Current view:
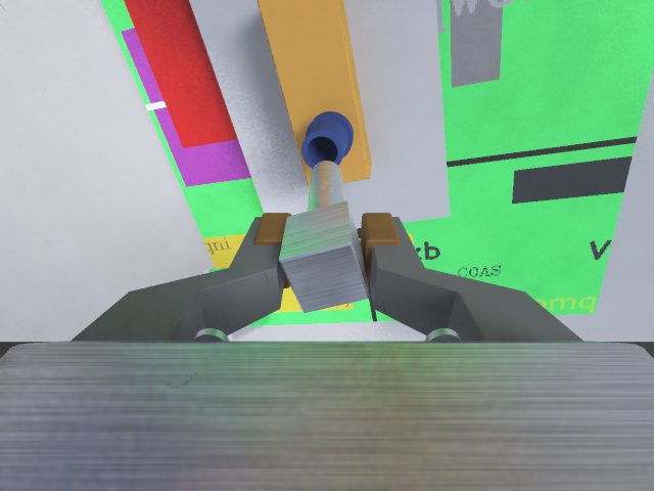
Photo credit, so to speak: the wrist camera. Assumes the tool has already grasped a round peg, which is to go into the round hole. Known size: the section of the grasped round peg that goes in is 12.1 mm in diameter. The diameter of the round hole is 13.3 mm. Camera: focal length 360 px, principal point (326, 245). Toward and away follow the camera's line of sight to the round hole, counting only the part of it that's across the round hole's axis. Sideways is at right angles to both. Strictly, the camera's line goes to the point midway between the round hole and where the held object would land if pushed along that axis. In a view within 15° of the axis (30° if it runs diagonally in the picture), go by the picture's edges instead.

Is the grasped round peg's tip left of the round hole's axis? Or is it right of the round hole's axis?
right
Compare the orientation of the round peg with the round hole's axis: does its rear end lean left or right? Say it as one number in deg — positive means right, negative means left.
8
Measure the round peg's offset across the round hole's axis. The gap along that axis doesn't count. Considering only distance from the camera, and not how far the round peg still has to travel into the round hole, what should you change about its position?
Move it closer to the camera
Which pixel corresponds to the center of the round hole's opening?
(322, 152)
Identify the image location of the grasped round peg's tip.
(326, 175)
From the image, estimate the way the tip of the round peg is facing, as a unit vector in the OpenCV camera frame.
[0.00, -0.54, 0.84]
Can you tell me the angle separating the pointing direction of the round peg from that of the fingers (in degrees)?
0
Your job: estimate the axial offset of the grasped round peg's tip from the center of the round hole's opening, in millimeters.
18.4
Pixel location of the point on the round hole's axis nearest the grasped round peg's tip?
(314, 167)
